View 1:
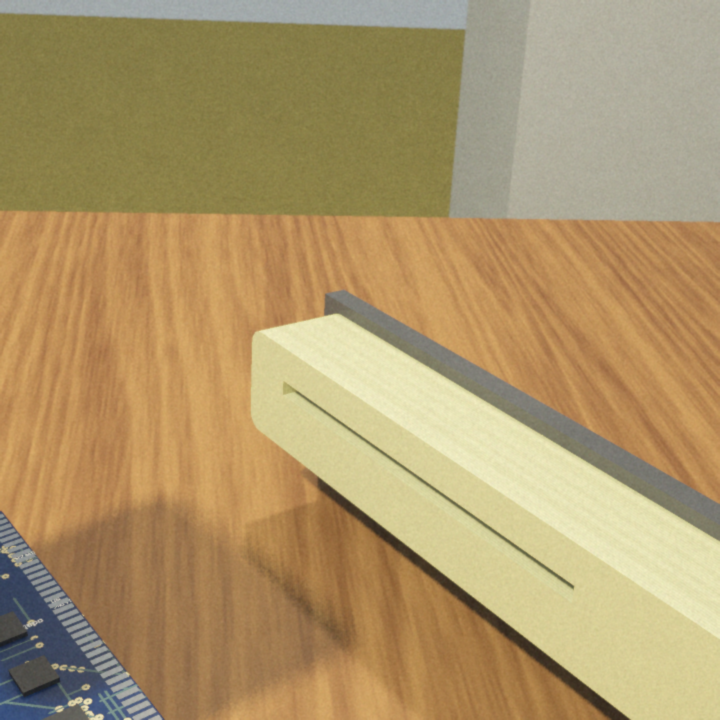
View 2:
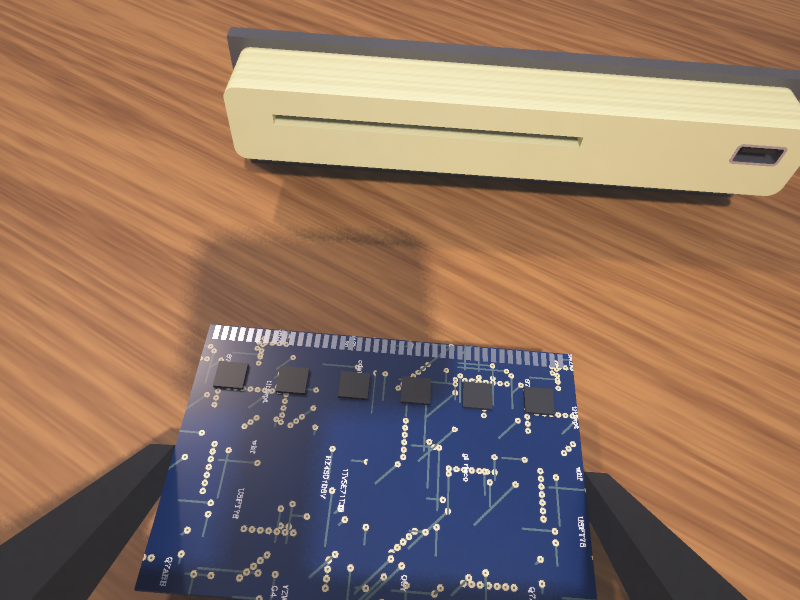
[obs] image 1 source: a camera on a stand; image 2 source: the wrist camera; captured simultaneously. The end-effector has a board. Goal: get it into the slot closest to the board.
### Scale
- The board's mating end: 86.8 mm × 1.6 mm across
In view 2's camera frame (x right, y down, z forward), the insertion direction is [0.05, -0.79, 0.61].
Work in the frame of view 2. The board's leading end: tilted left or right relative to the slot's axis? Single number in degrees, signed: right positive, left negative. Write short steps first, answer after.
Leading end at (391, 340)
50 mm back along its center line: (371, 567)
If it were straight, that would be at (376, 563)
The difference has a component of 5.8 px left
At about 5.25 px/mm, that's 5.8 / 5.25 = 1.1 mm
Its rear end leans asin(1.1 / 50) = 1° that way, so its leading end points right
Final answer: 1

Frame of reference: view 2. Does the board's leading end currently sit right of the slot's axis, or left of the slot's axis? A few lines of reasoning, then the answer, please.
Leading end at (391, 340), slot at (428, 131)
Gap along the axis ≈ 62.3 mm
Pushed straight in, it lands at (402, 171)
Its miss has a component of 23.8 px left
Scale that way ≈ 3.36 px/mm
Offset = 23.8 / 3.36 = 7.1 mm
Final answer: Left

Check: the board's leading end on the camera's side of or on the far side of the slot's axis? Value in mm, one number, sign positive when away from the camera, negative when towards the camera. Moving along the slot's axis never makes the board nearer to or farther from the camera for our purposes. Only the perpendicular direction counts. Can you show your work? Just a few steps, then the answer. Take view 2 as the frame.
View 2: leading end at (391, 340), slot at (428, 131)
View 1: leading end at (93, 630), slot at (408, 477)
Let g be the gap along the axis, d the offset away from view 2's camera, and s the offset to the right in view 2
s ≈ -7.1 mm
In view 2 it looks 48.4 mm out along the axis: 0.58 g + 0.81 d + 0.03 s = 48.4
In view 1 it looks 59.7 mm out along the axis: 0.83 g + 0.32 d - 0.46 s = 59.7
Solving: g = 62.0 mm, d = 15.7 mm
Final answer: 15.7

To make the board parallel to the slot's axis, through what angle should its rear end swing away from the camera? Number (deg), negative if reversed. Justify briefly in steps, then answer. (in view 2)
If it were straight, the board would be seen about 56° from end-on
It's seen about 62° from end-on
Its rear end leans 62 - 56 = 6° away from the camera, so its leading end points towards the camera
Final answer: -6
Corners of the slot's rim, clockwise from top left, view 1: (284, 381), (572, 584), (570, 602), (283, 395)
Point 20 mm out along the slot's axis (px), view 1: (321, 505)
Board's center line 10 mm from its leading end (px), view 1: (37, 652)
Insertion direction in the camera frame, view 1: [0.81, -0.20, 0.55]
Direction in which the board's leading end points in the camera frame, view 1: [0.82, -0.28, 0.50]
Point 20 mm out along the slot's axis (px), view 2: (426, 177)
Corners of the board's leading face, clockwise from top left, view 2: (219, 324), (562, 353), (560, 356), (220, 327)
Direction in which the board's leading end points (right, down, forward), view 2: [0.07, -0.84, 0.54]
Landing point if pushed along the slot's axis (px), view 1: (383, 529)

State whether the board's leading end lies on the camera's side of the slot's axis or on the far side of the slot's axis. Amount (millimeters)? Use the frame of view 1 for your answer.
14.5 mm to the far side

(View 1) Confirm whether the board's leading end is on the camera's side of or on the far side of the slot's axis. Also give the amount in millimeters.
14.5 mm to the far side
